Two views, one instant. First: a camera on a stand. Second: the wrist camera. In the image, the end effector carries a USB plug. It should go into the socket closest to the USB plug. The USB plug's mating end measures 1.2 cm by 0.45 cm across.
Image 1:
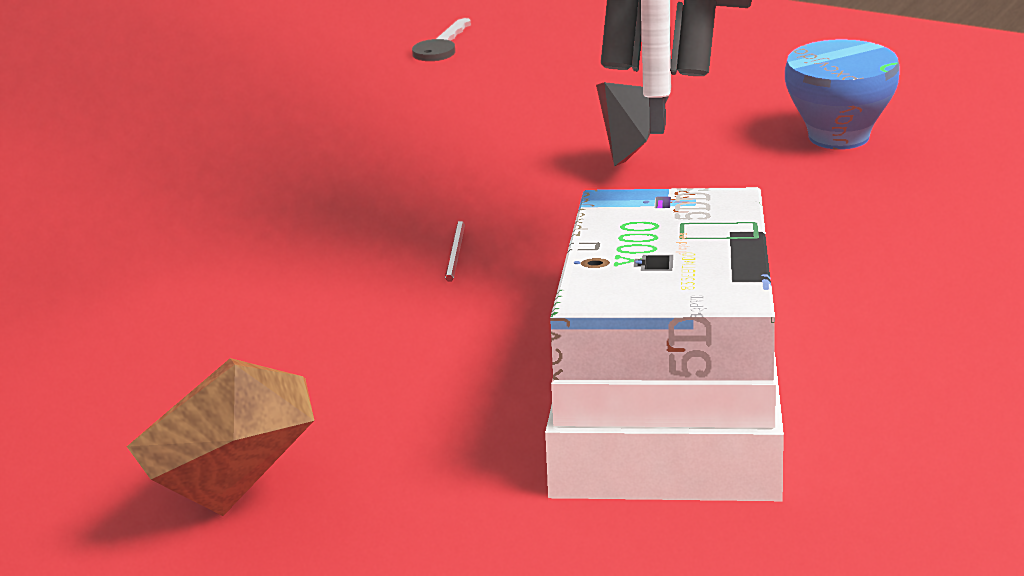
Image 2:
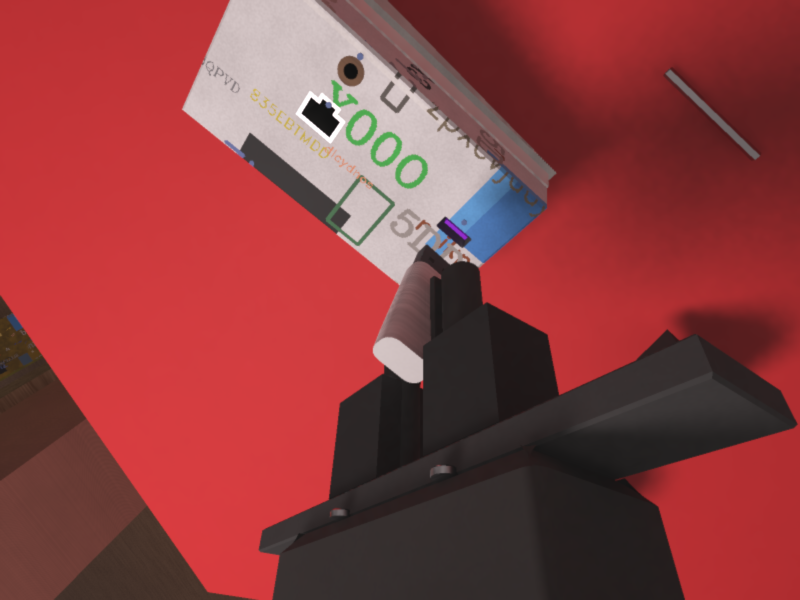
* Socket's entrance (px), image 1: (662, 202)
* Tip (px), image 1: (658, 129)
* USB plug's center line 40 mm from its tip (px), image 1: (655, 4)
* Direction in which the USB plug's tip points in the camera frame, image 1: [0.05, 0.94, 0.35]
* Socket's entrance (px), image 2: (453, 232)
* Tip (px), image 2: (436, 260)
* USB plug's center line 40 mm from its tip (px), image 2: (408, 342)
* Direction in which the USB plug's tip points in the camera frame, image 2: [0.23, -0.55, 0.80]
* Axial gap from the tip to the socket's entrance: 25.5 mm
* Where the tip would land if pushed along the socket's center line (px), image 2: (449, 225)
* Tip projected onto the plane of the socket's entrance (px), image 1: (659, 205)

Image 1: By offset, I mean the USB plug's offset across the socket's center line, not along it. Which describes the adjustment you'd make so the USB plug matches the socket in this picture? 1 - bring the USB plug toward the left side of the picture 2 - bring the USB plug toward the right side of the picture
2

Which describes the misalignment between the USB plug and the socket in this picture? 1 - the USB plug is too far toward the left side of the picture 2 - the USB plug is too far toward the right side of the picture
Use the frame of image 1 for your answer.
1

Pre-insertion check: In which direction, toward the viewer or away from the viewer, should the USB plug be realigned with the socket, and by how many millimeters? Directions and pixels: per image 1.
Away from the viewer, 2.9 mm
